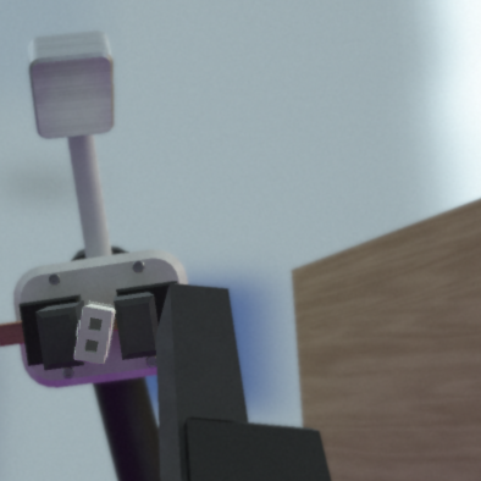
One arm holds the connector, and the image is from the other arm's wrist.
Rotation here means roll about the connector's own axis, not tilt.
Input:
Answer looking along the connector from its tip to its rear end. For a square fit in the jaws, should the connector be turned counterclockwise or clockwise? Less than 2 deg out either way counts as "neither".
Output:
counterclockwise
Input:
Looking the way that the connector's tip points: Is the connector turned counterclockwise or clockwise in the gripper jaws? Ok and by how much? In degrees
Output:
counterclockwise, 18 deg
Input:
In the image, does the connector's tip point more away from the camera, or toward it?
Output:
toward
